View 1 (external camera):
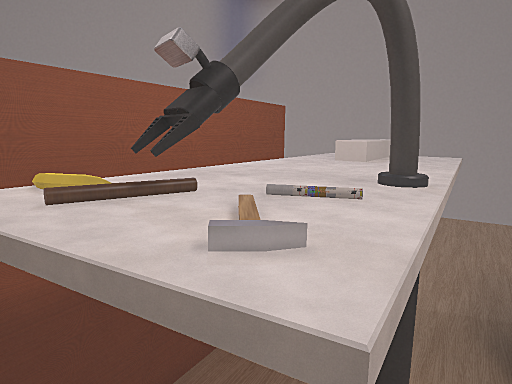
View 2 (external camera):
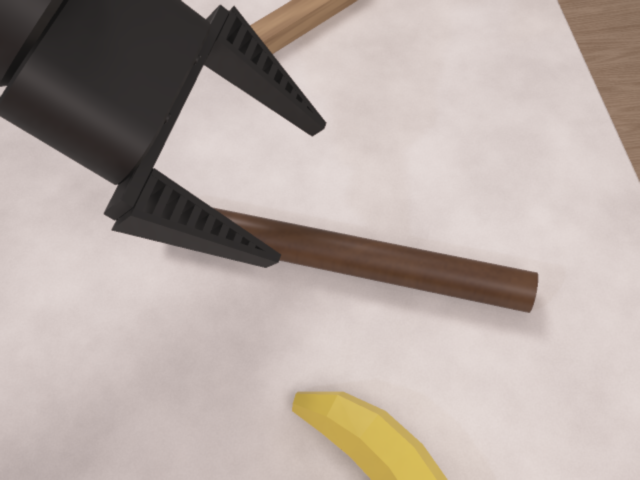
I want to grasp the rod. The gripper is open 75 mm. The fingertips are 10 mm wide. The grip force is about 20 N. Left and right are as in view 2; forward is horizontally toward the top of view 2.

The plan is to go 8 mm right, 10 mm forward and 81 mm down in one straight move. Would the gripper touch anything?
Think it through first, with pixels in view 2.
Path of the gripper's tip: (297, 191) to (319, 257)
Height above the table: 63 mm to -18 mm
After 61 mm, a finger hits the table at (327, 187).
Answer: Yes.
